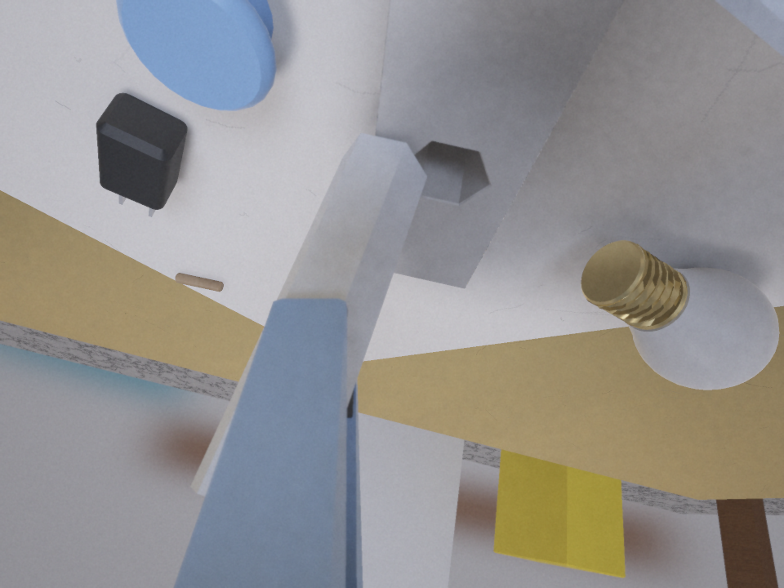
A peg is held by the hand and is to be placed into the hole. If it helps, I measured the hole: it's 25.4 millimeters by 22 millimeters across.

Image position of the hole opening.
(446, 175)
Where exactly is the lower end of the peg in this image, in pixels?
(384, 166)
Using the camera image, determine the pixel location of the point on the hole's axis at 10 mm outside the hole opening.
(441, 203)
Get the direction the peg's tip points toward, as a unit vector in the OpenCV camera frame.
[0.29, -0.86, 0.42]
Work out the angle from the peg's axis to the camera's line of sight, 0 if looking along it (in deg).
51
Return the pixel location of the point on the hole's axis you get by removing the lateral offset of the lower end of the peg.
(445, 179)
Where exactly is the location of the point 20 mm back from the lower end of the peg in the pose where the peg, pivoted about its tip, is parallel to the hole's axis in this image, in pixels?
(369, 222)
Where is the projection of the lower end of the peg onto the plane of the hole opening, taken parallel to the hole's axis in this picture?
(385, 162)
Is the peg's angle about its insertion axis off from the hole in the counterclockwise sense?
Yes.
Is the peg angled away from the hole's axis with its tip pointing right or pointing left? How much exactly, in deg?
6° right
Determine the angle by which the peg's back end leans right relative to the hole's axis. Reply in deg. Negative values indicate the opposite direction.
-6
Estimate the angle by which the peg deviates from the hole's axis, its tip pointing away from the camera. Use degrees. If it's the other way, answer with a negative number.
-3
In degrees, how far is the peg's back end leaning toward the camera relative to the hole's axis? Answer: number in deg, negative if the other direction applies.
-3
